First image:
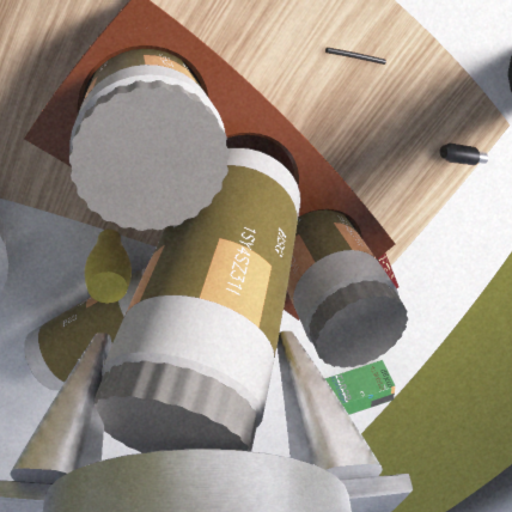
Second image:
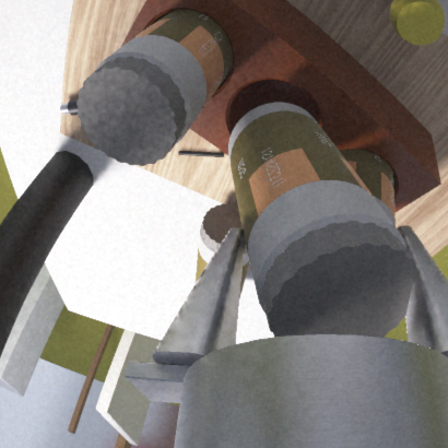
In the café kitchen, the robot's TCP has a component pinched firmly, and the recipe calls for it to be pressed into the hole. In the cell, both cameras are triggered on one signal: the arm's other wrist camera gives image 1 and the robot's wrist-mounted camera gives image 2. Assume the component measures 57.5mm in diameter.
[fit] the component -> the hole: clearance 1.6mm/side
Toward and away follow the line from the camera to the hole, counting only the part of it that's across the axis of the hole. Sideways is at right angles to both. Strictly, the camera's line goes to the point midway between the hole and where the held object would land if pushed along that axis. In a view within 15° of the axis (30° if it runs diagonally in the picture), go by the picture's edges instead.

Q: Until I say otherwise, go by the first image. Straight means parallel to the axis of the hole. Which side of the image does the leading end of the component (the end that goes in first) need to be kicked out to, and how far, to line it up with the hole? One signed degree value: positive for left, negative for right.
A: 24°
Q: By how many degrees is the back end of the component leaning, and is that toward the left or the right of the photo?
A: 24°, toward the left.
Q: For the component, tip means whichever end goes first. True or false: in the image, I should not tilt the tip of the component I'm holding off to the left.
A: False
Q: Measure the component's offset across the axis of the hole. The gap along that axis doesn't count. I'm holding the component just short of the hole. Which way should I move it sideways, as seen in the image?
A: Right.
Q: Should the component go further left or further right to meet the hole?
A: right
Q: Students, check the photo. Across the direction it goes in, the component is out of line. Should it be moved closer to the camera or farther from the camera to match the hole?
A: Farther
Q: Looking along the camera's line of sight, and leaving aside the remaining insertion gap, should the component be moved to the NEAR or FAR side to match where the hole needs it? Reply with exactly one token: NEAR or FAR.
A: FAR
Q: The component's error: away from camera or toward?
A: Toward the camera.
